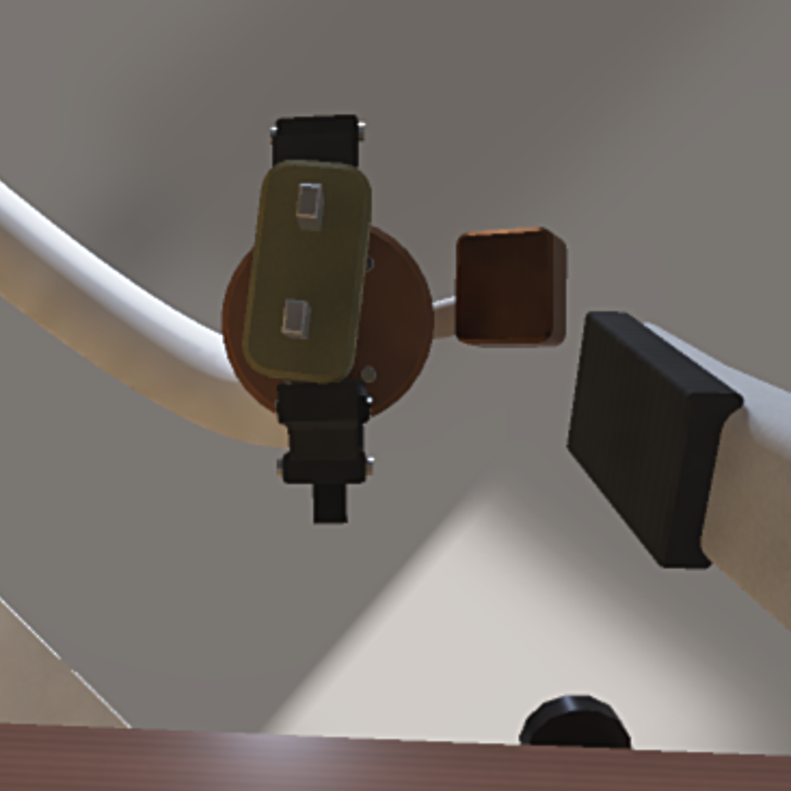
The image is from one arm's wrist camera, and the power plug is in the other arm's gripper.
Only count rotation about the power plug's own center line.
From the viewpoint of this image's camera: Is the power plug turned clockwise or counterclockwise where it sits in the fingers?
clockwise
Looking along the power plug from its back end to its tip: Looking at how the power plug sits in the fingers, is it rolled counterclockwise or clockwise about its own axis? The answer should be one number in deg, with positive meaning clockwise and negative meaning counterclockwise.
-8
